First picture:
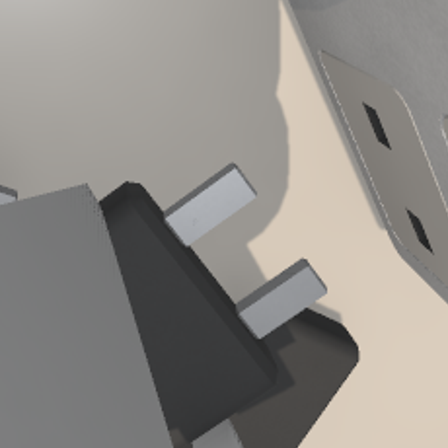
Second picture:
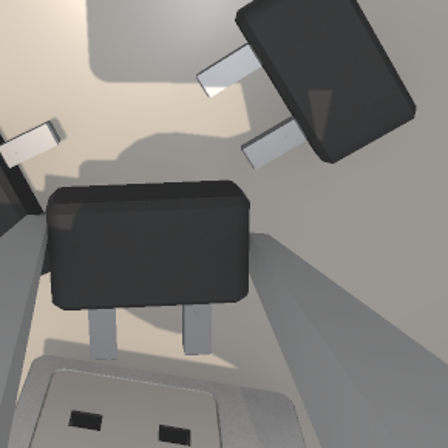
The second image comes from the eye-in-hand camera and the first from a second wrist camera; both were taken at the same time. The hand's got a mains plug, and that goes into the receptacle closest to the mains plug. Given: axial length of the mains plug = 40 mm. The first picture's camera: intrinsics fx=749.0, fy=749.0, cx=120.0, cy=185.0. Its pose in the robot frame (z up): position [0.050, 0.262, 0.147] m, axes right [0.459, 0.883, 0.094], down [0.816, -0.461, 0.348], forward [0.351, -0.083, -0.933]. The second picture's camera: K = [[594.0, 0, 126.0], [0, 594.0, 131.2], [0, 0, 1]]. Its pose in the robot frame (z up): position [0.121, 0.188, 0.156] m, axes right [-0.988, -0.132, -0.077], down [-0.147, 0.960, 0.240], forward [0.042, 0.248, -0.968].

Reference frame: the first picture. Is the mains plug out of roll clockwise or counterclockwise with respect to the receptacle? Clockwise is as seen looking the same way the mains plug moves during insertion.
Counterclockwise
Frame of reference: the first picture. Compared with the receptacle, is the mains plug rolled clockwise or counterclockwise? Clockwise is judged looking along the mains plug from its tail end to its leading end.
Counterclockwise
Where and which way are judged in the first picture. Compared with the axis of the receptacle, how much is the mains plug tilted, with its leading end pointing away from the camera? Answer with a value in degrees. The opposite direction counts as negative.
-5
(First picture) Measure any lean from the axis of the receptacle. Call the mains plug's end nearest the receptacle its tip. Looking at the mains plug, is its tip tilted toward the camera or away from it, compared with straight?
toward
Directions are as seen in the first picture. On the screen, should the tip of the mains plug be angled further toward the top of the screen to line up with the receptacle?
No
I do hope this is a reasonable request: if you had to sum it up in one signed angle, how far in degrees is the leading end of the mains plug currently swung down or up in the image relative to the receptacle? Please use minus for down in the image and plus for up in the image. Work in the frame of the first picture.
+8°
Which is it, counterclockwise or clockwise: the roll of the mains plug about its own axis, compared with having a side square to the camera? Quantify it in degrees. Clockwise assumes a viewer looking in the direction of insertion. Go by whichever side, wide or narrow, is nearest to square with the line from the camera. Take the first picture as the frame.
23 deg clockwise
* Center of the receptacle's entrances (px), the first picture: [398, 180]
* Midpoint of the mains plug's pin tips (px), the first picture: [282, 226]
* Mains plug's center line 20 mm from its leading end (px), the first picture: [188, 292]
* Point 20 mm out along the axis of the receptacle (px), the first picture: [293, 233]
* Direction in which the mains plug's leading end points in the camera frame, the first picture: [0.80, -0.59, -0.14]
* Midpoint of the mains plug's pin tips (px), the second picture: [150, 353]
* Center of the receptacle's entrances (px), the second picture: [130, 427]
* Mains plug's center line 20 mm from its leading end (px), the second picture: [148, 276]
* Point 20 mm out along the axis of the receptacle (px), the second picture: [141, 357]
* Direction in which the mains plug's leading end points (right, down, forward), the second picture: [0.03, 0.97, 0.23]
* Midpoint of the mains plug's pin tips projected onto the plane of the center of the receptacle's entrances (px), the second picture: [138, 428]
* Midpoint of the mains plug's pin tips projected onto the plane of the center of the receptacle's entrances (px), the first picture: [394, 169]
